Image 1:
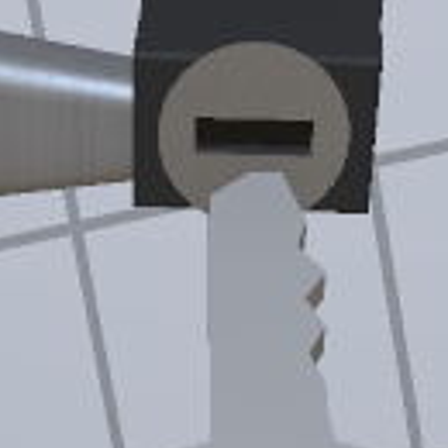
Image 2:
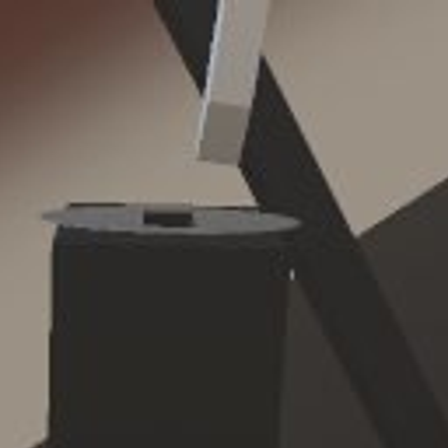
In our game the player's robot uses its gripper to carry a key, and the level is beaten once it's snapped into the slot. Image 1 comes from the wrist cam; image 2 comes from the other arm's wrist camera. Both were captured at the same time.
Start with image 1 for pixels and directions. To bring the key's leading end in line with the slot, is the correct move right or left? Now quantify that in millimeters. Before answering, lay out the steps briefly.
Tip at (264, 186), slot at (253, 136)
Gap along the axis ≈ 2.9 mm
Pushed straight in, it lands at (265, 168)
Its miss has a component of 13.5 px right
Scale that way ≈ 13.37 px/mm
Offset = 13.5 / 13.37 = 1.0 mm
So: Left, 1.0 mm

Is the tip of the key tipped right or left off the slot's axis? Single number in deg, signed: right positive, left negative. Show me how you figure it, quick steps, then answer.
Tip at (264, 186)
20 mm back along its center line: (270, 355)
If it were straight, that would be at (258, 324)
The difference has a component of 14.2 px right
At about 14.92 px/mm, that's 14.2 / 14.92 = 1.0 mm
Its back end leans asin(1.0 / 20) = 3° that way, so its tip points left
So: -3

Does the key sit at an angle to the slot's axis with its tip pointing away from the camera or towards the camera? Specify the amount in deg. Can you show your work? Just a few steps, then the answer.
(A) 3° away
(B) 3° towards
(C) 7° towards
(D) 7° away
Tip at (264, 186)
20 mm back along its center line: (270, 355)
If it were straight, that would be at (258, 324)
The difference has a component of 31.8 px away from the camera
At about 13.2 px/mm, that's 31.8 / 13.2 = 2.4 mm
Its back end leans asin(2.4 / 20) = 7° that way, so its tip points towards the camera
So: C

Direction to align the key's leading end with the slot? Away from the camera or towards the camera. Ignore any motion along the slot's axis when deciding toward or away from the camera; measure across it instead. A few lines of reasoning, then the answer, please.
Image 1: tip at (264, 186), slot at (253, 136)
Image 2: tip at (216, 163), slot at (168, 219)
Let g be the gap along the axis, d the offset away from image 1's camera, and s the offset to the right in image 1
s ≈ 1.0 mm
In image 1 it looks 3.4 mm out along the axis: 0.42 g + 0.91 d - 0.01 s = 3.4
In image 2 it looks 3.0 mm out along the axis: 1.0 g + 0.09 s = 3.0
Solving: g = 2.9 mm, d = 2.4 mm
So: Towards

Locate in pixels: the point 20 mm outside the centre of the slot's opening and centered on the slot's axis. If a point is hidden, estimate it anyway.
(246, 269)

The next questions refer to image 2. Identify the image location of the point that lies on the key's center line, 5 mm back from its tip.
(232, 65)

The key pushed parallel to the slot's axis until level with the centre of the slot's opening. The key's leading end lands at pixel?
(213, 218)
